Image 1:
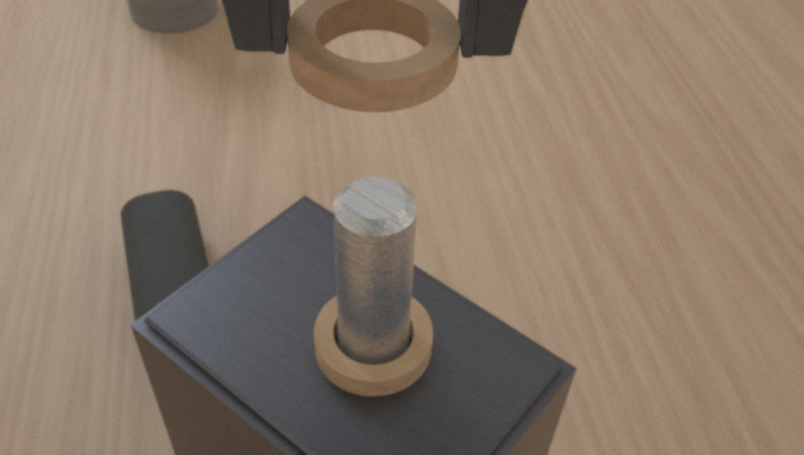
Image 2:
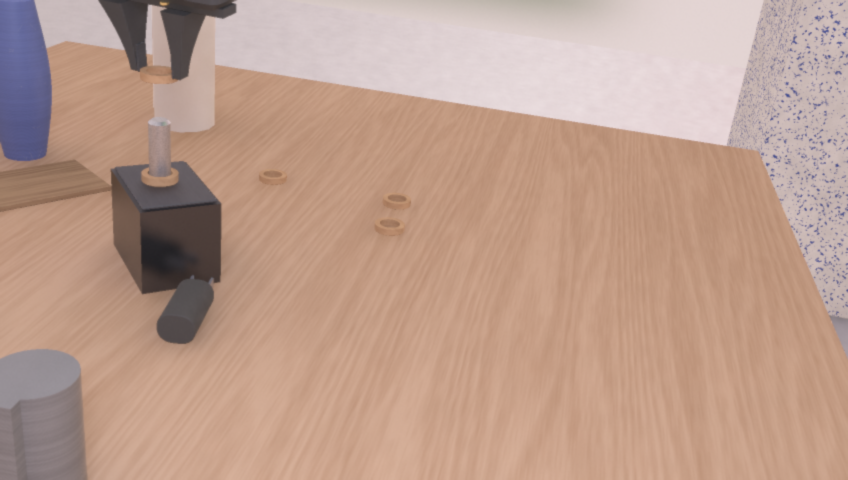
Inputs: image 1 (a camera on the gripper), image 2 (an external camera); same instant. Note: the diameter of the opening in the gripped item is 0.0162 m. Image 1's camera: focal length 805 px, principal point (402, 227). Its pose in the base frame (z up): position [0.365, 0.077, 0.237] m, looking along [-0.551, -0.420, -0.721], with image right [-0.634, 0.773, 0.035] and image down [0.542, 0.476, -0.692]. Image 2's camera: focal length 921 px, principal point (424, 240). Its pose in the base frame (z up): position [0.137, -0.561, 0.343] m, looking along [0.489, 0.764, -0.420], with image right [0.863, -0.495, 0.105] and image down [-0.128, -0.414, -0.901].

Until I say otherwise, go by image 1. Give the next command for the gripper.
It's lined up and straight, so slide it straight on.
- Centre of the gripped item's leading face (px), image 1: (373, 61)
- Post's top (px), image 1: (375, 197)
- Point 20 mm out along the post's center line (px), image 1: (377, 100)
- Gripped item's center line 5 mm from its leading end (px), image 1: (374, 30)
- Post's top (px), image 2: (159, 119)
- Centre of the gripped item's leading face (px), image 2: (159, 78)
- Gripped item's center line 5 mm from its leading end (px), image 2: (159, 71)
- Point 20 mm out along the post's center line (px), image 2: (158, 89)
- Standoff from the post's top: 27 mm
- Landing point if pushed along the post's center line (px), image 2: (160, 119)
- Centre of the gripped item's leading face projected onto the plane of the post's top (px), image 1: (372, 198)
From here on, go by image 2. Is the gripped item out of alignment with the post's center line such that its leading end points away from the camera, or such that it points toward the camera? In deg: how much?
0 degrees
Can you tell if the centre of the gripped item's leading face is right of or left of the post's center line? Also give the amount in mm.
Right, 1 mm
